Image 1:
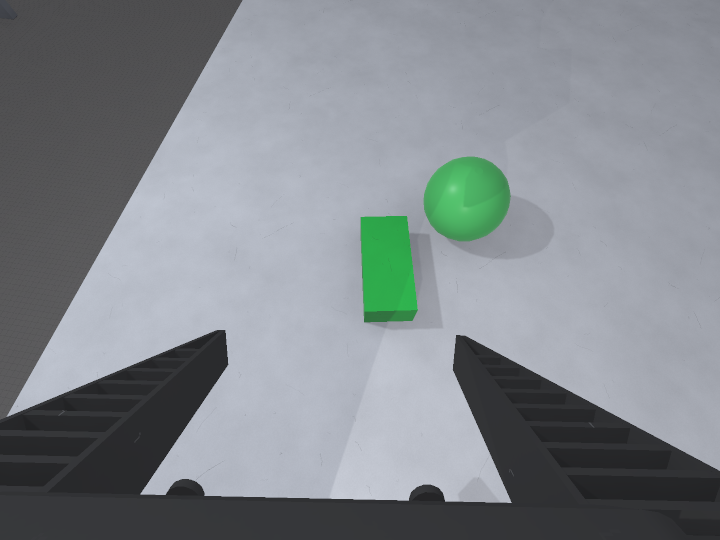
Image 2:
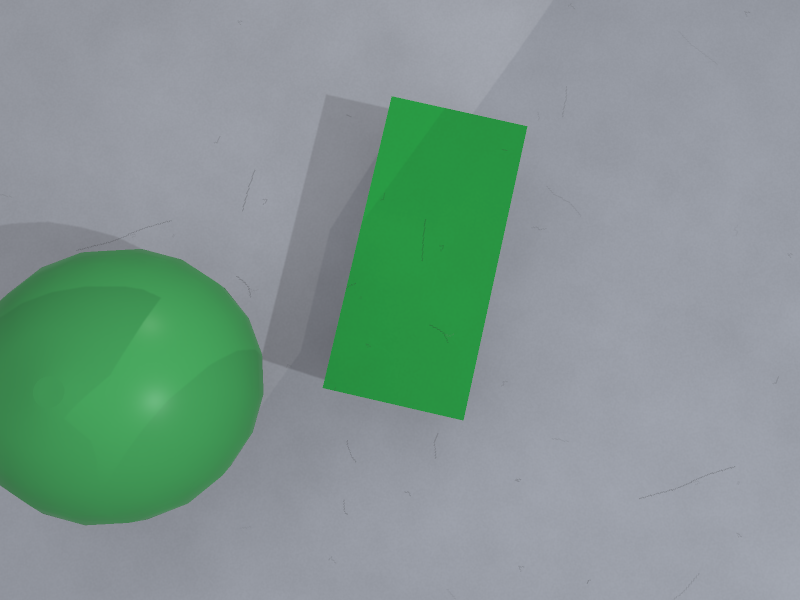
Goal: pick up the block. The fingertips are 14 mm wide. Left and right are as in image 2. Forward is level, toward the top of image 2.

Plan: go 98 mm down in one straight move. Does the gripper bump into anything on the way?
No.
